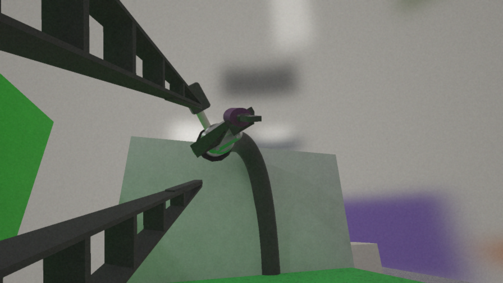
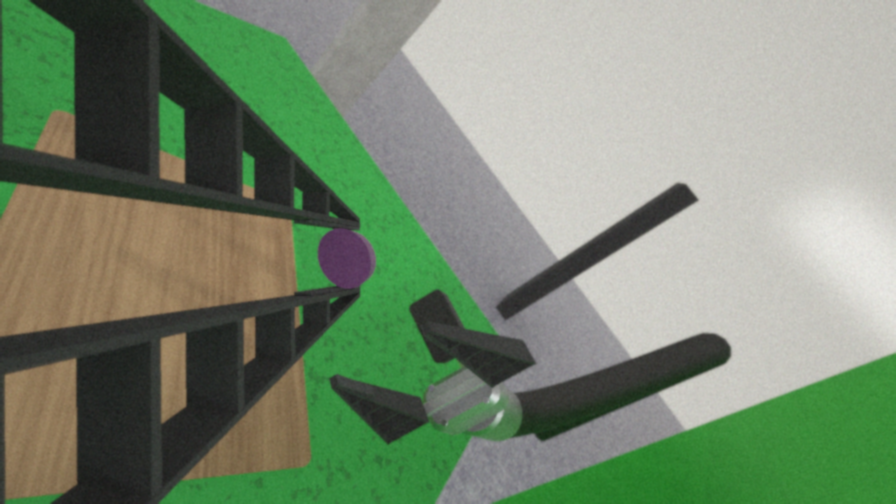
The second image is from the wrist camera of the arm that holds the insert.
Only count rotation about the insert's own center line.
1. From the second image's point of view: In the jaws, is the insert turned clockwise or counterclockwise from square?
counterclockwise
